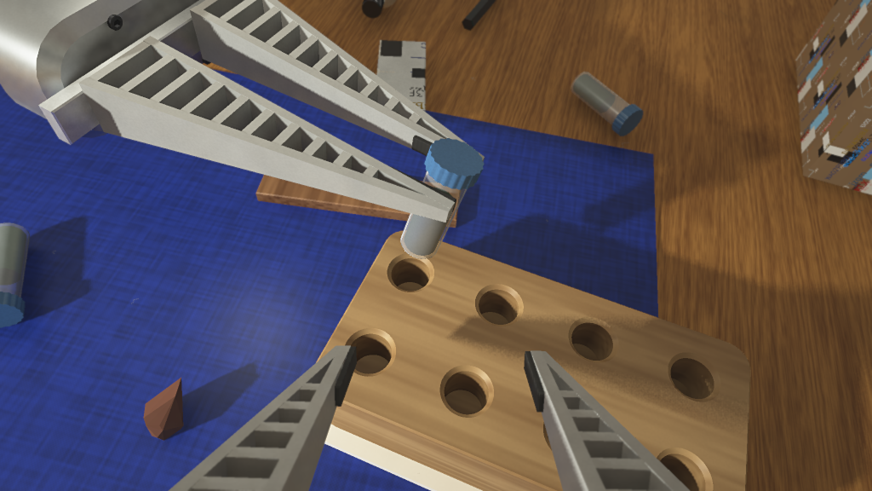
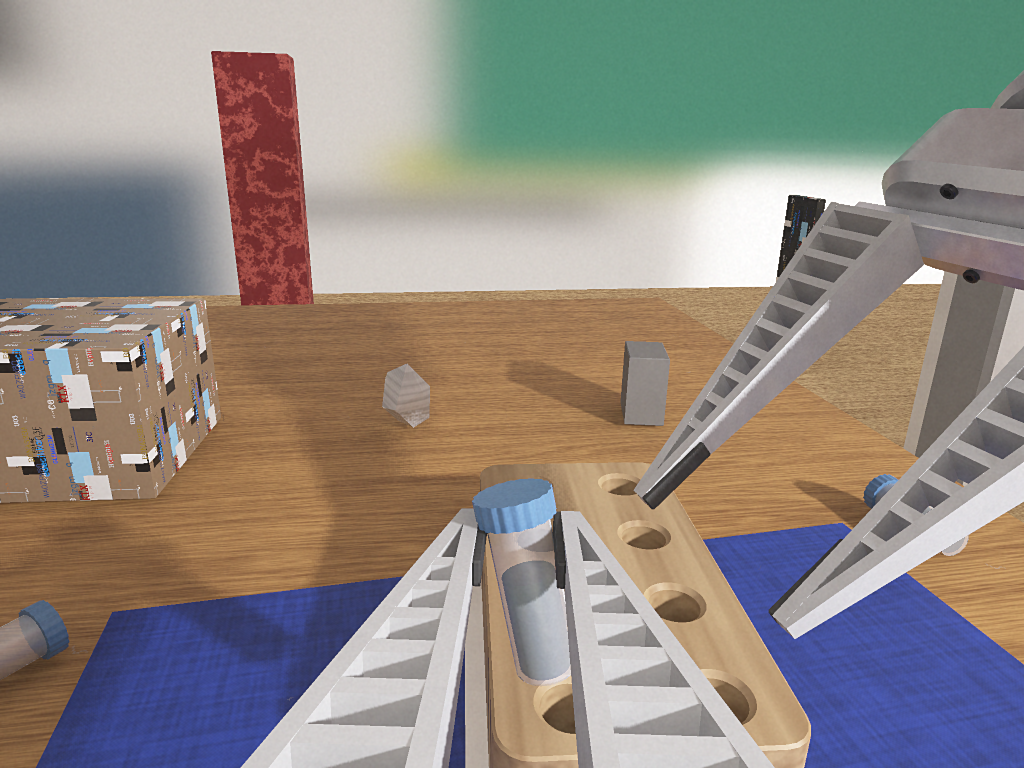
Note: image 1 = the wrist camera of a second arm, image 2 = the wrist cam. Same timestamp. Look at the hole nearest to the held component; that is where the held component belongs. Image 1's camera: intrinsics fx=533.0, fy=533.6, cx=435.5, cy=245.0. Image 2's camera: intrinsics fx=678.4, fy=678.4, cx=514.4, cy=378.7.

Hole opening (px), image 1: [410, 272]
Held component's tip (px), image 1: [418, 245]
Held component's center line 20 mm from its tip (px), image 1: [434, 209]
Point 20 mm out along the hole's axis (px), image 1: [411, 242]
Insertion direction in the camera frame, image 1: [-0.06, 0.59, 0.81]
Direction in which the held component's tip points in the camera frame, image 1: [-0.30, 0.65, 0.70]
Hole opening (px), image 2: [571, 702]
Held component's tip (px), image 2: [547, 668]
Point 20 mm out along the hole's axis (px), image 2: [575, 637]
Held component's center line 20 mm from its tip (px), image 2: [532, 593]
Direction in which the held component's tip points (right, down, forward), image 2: [0.19, 0.97, 0.16]
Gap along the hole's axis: 10.4 mm
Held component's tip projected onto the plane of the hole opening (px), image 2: [546, 702]
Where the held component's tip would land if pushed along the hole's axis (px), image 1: [417, 260]

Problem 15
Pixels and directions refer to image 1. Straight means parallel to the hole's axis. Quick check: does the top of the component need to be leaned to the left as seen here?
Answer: Yes.

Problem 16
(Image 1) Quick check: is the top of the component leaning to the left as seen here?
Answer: No.

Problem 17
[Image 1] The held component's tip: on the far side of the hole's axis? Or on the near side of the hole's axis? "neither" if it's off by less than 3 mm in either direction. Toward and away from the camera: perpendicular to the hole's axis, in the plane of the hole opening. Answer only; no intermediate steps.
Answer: Far side

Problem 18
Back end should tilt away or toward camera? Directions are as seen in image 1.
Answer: toward

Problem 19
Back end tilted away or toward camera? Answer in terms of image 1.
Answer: away
